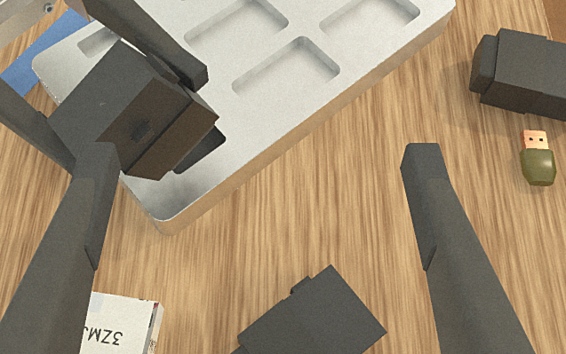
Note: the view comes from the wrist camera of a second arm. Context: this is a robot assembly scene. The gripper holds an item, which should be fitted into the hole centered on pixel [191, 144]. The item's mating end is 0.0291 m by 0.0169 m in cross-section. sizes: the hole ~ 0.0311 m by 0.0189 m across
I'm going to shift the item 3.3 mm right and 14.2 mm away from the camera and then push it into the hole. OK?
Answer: Not yet. Swing the item's tail end 23.0° right and 11.4° away from the camera, pivoting on its tip. Then make that move, and push it straight in.
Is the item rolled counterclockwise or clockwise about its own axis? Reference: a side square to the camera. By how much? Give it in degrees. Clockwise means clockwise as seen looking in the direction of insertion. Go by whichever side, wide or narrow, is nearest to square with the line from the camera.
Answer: 22.2° clockwise
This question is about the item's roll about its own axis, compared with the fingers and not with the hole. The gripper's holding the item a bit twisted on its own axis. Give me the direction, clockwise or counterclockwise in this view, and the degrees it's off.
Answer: Clockwise, 9.6°
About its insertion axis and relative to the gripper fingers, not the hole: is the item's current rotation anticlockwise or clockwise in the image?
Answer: clockwise
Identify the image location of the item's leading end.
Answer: x=181, y=135
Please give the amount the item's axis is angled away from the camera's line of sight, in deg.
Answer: 29.5
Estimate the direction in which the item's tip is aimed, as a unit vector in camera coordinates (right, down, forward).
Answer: [0.32, 0.15, 0.94]
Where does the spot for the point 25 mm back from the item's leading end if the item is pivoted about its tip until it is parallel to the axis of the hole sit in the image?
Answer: x=173, y=103
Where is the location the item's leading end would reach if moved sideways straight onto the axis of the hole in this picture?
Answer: x=183, y=105
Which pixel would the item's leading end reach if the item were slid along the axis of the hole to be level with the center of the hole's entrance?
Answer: x=190, y=171
